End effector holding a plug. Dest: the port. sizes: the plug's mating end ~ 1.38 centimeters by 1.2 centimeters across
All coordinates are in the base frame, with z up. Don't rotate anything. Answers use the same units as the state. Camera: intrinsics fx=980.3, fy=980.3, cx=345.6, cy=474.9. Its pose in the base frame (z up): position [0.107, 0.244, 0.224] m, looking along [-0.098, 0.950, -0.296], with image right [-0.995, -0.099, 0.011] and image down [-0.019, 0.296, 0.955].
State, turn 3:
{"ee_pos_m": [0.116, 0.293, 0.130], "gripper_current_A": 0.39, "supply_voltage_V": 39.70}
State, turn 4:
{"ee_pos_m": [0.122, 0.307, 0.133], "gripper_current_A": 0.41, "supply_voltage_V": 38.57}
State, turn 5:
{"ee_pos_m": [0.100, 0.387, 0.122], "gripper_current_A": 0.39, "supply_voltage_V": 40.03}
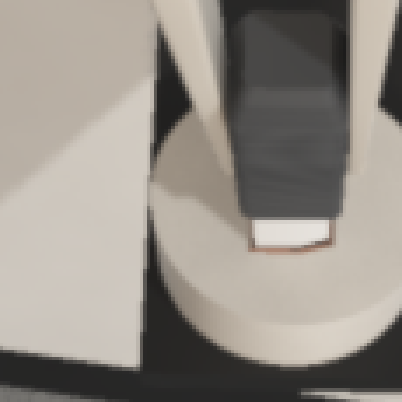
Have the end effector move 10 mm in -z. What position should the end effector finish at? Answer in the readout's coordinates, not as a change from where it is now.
[0.100, 0.387, 0.112]
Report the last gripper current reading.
0.39 A
